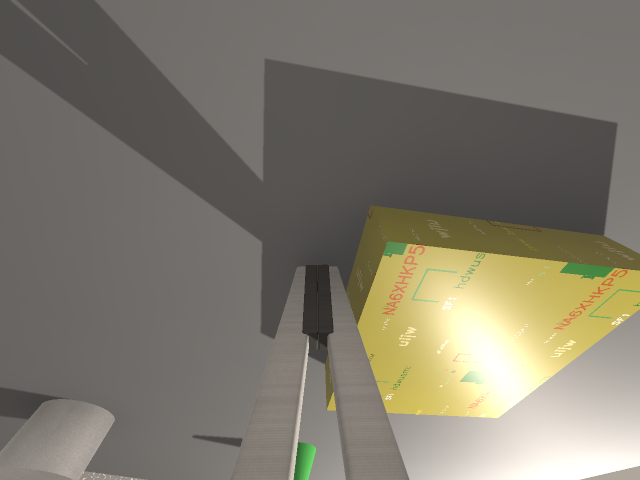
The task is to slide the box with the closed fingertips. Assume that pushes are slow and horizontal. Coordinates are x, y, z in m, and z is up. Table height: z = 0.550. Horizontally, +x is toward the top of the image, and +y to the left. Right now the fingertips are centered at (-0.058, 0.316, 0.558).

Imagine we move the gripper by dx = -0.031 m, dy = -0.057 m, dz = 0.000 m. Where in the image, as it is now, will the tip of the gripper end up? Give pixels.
(411, 311)

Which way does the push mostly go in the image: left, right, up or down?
right

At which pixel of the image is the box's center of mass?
(447, 334)

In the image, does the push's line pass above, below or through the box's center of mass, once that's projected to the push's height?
Through it

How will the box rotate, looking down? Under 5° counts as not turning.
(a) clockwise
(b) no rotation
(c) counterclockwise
b

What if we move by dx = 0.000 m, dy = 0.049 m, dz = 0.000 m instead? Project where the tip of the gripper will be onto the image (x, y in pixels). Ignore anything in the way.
(224, 274)
